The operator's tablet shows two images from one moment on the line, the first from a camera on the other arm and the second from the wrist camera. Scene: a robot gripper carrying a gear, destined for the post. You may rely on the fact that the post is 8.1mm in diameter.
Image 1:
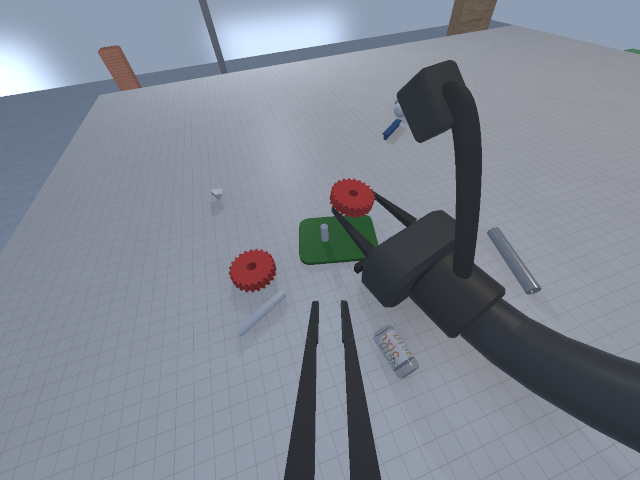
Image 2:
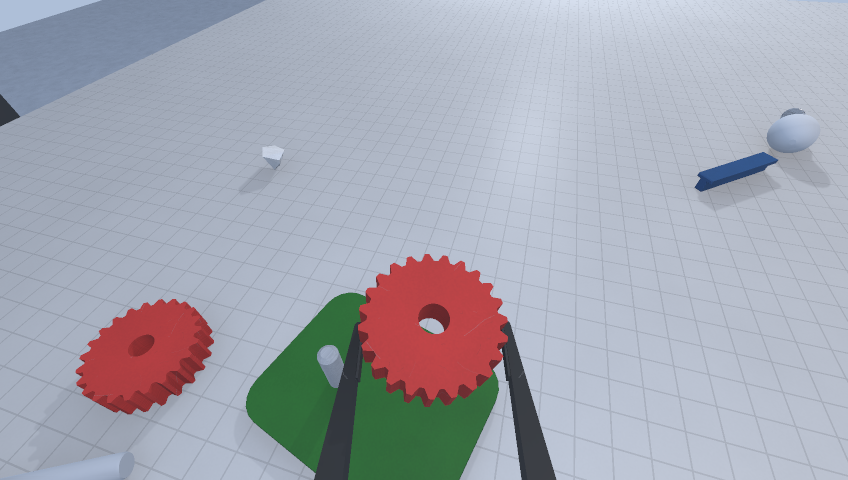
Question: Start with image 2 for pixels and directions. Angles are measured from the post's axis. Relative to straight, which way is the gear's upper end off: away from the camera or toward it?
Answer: Its upper end is off toward the camera.

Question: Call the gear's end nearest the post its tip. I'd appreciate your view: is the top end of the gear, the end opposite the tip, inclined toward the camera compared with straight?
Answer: Yes

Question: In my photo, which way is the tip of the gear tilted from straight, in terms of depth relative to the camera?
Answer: Away from the camera

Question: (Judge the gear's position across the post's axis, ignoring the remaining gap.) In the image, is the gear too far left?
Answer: No

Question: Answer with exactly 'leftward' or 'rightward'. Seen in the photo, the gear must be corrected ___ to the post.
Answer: leftward

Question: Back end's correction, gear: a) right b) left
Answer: b
